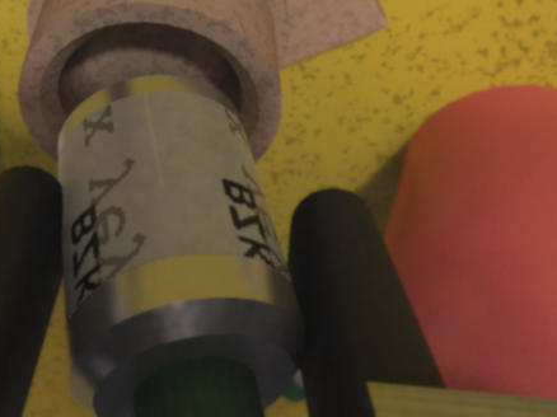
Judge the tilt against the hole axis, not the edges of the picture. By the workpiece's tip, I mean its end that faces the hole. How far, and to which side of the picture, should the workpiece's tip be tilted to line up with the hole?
12.4° to the right
